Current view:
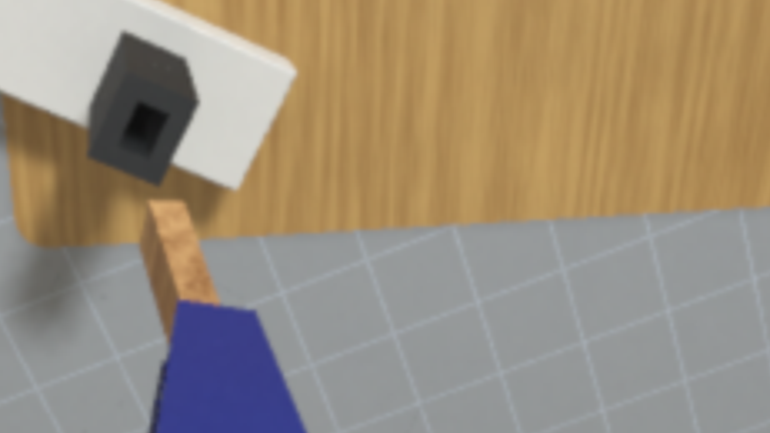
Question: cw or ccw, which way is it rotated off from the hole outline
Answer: ccw
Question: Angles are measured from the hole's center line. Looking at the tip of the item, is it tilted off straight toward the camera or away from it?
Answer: Toward
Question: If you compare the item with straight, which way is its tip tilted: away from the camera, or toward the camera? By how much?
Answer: Toward the camera, 17 degrees
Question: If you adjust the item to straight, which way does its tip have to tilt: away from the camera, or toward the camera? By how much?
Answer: Away from the camera, 17 degrees
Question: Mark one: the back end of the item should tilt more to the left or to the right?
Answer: left
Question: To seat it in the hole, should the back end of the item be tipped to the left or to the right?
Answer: left
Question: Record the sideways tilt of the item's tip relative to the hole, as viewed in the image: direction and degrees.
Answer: Left, 6°
